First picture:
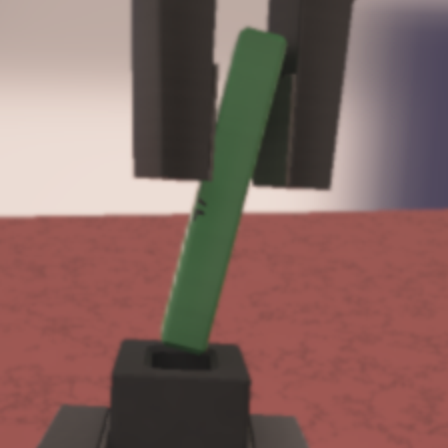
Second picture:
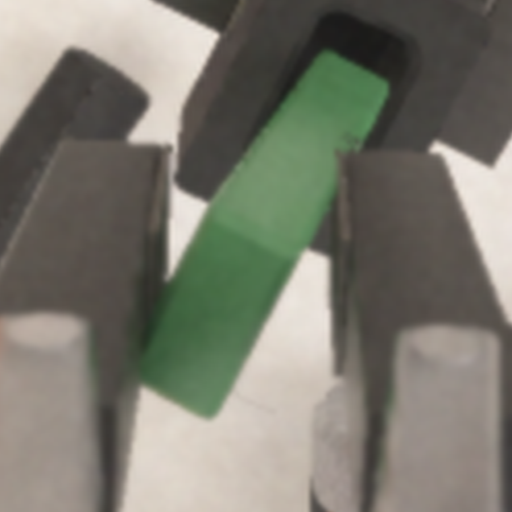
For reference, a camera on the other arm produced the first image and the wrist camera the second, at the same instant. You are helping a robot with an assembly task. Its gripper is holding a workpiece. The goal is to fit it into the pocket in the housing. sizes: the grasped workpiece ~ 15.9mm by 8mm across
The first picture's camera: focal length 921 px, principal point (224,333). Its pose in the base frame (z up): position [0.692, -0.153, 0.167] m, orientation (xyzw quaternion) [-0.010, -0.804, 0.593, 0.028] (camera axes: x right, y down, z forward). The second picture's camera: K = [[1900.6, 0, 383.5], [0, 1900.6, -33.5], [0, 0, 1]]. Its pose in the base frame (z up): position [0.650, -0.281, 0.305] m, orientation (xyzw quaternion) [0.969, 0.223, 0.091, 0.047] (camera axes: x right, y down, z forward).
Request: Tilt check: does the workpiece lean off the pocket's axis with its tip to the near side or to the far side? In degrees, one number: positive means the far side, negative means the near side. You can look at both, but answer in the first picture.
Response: -3
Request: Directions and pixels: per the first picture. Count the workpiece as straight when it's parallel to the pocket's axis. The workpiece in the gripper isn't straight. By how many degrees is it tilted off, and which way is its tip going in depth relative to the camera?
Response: 3°, tip toward the camera
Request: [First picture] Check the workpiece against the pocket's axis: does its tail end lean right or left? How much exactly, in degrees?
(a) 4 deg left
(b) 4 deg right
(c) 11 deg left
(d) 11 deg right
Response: d
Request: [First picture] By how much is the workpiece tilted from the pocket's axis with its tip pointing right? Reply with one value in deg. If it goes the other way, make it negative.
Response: -11
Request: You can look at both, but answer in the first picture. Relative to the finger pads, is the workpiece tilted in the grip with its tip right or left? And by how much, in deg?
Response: 11 deg left
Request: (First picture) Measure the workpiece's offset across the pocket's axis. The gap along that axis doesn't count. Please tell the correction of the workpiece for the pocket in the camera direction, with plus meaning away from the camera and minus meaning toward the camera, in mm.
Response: -2.3 mm
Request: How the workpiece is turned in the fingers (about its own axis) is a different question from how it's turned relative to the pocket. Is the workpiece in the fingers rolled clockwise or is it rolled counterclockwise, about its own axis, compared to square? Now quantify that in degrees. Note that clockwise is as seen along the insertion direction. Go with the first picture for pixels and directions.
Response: 24 deg clockwise
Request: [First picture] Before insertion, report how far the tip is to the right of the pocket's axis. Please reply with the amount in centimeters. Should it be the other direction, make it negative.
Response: -0.01
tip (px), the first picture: (181,344)
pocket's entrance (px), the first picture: (181,357)
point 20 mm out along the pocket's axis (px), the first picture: (187,242)
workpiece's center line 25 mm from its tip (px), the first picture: (217,206)
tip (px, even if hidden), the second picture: (324,130)
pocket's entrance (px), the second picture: (333,105)
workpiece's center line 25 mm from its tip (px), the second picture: (280,202)
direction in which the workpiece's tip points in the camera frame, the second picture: [0.13, -0.17, 0.98]
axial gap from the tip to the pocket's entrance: 0.18 cm
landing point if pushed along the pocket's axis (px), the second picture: (323,125)
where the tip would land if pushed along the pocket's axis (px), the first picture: (180,354)
